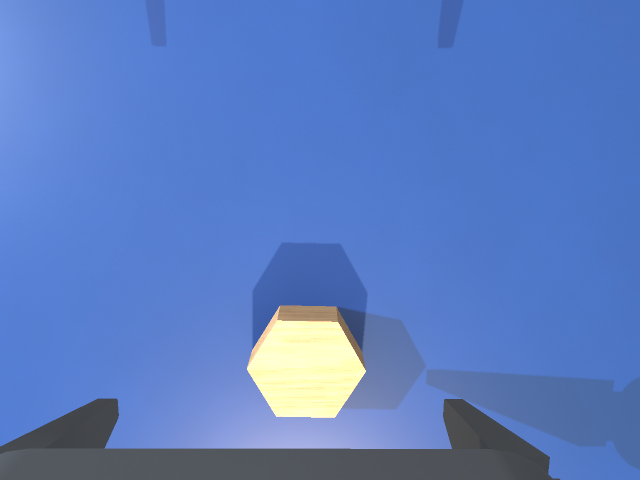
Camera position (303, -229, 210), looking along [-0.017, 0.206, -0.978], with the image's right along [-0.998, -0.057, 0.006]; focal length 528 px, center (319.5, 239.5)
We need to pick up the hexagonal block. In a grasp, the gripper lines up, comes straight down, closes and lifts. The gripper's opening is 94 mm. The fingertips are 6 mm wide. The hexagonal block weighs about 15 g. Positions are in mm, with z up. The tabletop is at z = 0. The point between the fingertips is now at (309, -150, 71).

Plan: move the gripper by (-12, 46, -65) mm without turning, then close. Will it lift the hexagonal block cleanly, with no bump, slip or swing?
No

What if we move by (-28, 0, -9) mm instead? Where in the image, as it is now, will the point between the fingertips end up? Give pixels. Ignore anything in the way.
(373, 396)

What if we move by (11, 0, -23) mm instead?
(251, 369)
